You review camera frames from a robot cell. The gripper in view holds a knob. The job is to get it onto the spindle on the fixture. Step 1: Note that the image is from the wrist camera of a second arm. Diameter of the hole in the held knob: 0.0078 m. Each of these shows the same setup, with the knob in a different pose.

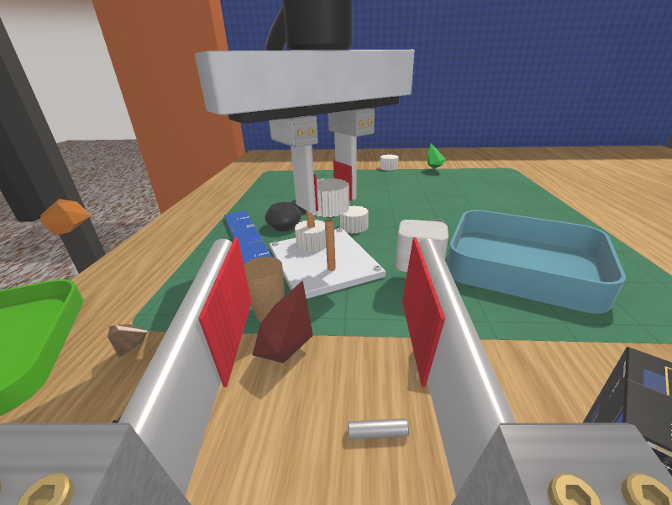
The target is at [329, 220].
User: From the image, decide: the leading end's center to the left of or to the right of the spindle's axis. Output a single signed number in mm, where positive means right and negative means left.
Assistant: 0.0
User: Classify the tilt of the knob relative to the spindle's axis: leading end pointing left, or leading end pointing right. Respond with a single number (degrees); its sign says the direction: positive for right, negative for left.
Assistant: 0
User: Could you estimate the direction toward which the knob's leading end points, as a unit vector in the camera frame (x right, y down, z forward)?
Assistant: [0.03, 0.87, 0.50]

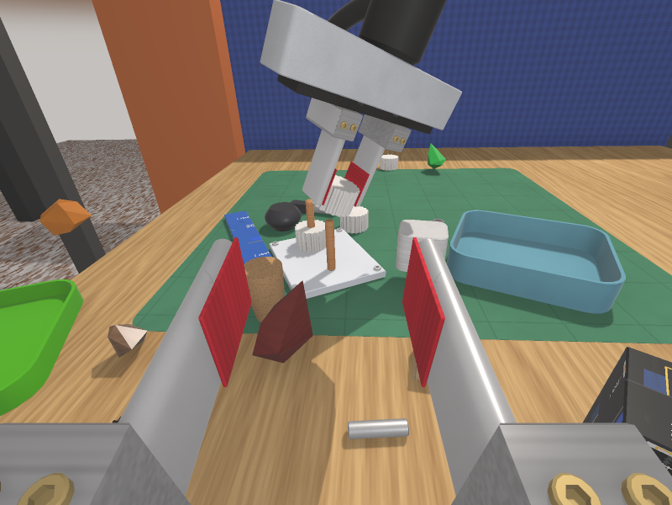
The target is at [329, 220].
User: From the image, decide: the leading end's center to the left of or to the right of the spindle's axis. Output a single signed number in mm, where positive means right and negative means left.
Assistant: 1.8
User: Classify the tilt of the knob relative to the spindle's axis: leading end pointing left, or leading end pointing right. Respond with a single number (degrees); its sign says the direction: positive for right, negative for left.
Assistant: -22
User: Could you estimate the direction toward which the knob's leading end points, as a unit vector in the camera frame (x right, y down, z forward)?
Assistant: [-0.35, 0.81, 0.48]

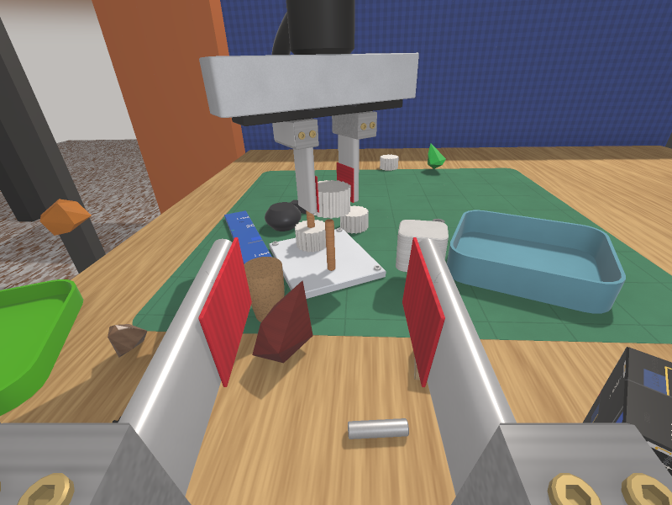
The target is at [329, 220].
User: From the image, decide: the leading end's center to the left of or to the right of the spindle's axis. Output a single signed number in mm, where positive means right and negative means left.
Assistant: 1.1
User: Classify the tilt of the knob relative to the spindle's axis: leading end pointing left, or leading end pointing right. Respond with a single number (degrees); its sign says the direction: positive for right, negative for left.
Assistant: -1
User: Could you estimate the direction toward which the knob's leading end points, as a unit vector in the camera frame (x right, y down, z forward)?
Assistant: [0.00, 0.87, 0.48]

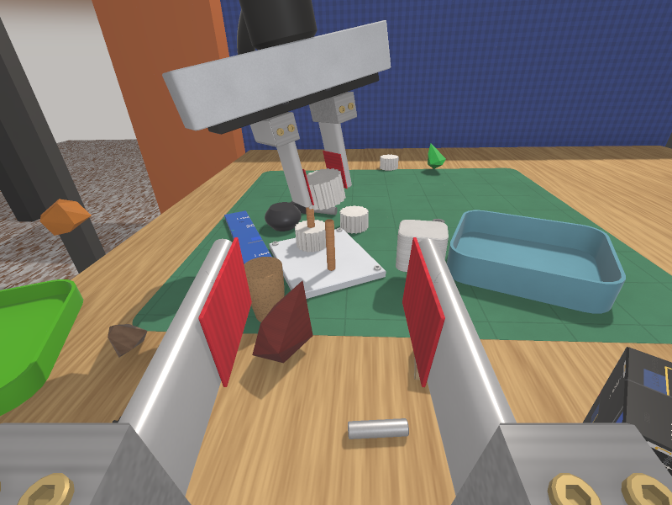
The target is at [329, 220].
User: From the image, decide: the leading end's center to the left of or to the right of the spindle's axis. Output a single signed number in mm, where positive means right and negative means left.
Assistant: -2.2
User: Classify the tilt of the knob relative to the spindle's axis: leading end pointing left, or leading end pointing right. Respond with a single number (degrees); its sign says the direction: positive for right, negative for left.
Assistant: 10
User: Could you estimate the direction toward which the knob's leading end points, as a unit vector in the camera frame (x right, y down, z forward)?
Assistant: [0.20, 0.82, 0.54]

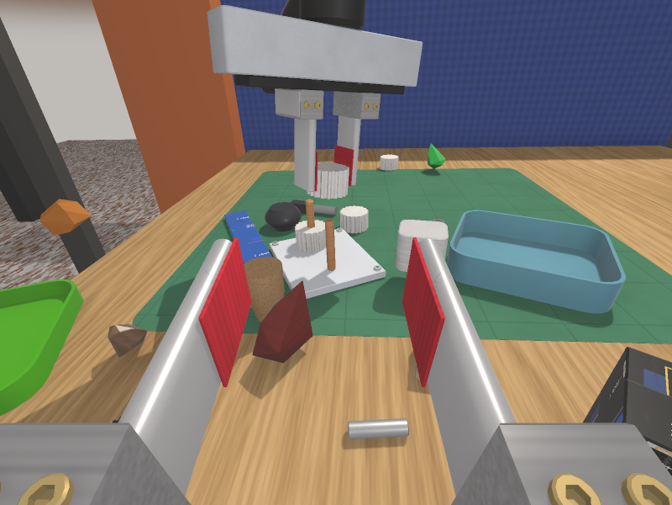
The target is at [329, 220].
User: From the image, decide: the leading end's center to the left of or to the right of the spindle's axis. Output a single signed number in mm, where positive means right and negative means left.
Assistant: -0.8
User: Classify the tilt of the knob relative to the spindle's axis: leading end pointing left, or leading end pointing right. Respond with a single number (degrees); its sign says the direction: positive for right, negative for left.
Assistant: -5
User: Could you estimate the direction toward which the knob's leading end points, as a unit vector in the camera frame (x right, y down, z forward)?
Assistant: [-0.05, 0.89, 0.45]

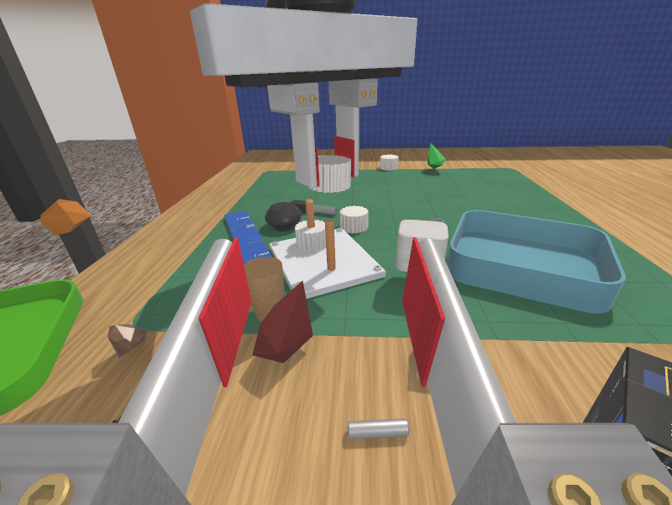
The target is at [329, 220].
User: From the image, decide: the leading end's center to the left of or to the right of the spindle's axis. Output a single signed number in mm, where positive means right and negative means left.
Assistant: 1.2
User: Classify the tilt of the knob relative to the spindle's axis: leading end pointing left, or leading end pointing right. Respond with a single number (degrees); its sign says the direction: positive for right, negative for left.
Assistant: -2
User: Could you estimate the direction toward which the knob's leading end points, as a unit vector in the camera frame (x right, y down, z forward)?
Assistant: [-0.01, 0.88, 0.47]

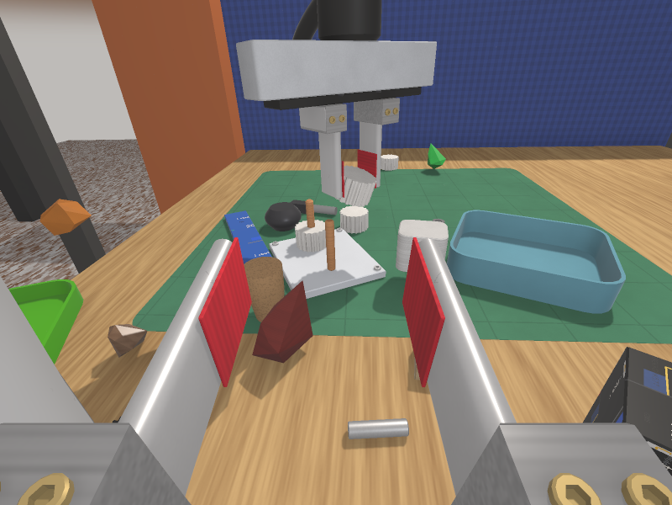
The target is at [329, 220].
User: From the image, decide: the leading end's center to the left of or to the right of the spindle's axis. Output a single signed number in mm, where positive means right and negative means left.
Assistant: 17.8
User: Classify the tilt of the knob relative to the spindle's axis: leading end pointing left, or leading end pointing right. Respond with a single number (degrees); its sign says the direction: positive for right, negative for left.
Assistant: -17
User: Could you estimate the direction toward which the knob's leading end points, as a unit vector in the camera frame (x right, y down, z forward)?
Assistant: [-0.26, 0.79, 0.56]

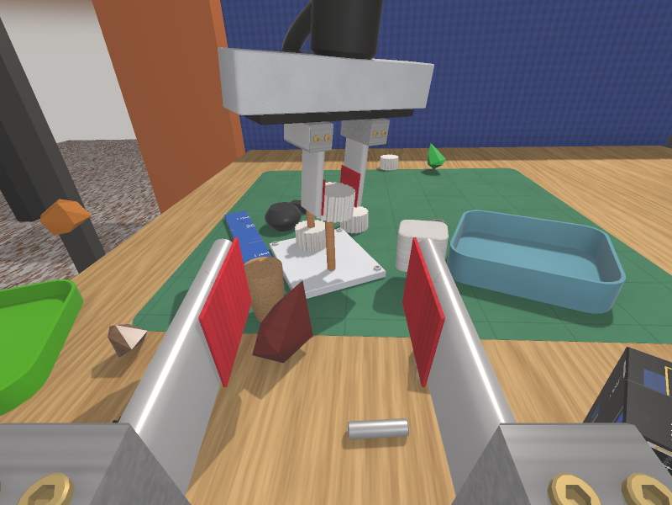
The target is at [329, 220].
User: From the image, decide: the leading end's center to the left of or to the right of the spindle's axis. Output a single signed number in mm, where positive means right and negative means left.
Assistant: 3.0
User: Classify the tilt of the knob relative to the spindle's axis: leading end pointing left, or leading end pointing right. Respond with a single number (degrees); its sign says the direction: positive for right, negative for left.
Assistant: -6
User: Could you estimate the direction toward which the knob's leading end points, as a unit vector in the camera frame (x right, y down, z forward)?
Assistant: [-0.08, 0.84, 0.53]
